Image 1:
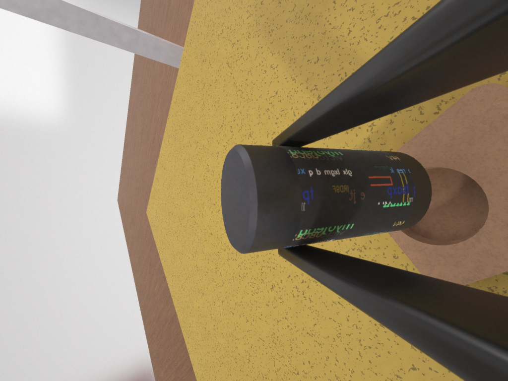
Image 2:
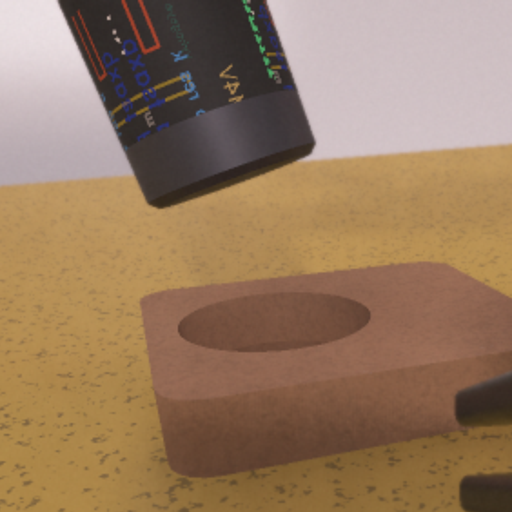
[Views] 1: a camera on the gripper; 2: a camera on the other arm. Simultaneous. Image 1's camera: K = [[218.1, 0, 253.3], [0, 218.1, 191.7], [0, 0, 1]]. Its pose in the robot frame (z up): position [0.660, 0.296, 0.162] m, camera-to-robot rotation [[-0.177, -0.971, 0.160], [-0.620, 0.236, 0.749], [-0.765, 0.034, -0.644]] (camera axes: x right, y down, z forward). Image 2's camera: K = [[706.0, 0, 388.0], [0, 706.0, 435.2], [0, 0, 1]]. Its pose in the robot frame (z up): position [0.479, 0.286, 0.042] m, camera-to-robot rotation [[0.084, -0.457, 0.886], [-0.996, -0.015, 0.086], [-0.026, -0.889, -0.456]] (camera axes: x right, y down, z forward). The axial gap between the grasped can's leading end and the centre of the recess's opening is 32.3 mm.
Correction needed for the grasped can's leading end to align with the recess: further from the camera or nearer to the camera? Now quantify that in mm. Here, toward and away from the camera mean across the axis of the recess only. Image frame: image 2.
Nearer, 16 mm
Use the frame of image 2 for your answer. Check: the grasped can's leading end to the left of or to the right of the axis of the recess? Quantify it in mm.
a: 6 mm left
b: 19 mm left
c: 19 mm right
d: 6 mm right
a
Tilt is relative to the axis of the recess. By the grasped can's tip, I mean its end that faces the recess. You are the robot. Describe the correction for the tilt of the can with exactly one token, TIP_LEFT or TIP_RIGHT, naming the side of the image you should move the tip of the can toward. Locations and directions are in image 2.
TIP_LEFT
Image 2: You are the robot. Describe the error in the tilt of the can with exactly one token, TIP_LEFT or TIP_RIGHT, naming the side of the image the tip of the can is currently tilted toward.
TIP_RIGHT
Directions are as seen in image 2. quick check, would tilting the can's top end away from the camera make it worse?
yes
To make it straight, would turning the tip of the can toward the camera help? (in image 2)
No
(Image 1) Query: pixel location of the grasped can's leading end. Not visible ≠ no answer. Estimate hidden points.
(390, 191)
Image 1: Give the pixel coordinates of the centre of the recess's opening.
(431, 206)
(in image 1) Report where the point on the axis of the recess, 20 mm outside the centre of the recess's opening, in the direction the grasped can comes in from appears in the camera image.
(423, 208)
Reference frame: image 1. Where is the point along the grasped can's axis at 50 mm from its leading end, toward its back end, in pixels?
(321, 194)
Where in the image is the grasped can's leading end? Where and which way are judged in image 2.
(235, 181)
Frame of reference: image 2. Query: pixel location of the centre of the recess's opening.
(275, 318)
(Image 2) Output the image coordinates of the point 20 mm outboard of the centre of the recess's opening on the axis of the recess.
(267, 240)
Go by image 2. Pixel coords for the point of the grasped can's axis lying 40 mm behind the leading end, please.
(169, 12)
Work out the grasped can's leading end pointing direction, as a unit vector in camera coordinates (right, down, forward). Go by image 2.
[0.32, 0.88, 0.35]
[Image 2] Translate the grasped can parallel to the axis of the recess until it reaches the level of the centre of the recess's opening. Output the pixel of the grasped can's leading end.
(250, 303)
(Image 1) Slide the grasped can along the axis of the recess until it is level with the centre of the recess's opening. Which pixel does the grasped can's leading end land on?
(407, 189)
